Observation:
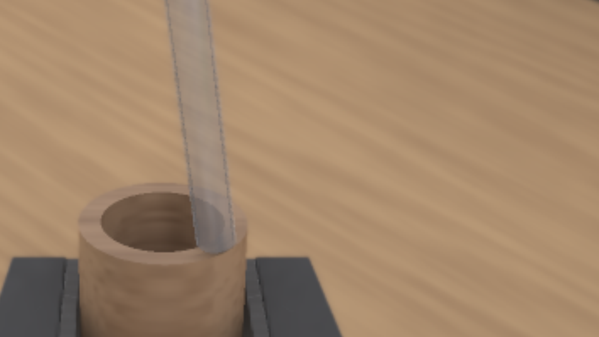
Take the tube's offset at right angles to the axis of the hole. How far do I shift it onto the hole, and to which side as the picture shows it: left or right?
5.7 mm to the left
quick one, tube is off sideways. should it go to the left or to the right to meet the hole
to the left
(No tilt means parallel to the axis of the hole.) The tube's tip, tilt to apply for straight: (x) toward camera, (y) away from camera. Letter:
x
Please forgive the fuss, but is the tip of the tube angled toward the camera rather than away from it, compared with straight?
No
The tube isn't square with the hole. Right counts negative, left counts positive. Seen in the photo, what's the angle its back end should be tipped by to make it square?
-8°
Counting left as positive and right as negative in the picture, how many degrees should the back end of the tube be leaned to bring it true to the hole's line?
-8°
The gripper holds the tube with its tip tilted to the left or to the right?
The tip is tilted to the right.
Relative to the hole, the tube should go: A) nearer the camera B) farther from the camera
B
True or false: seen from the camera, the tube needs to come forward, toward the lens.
False
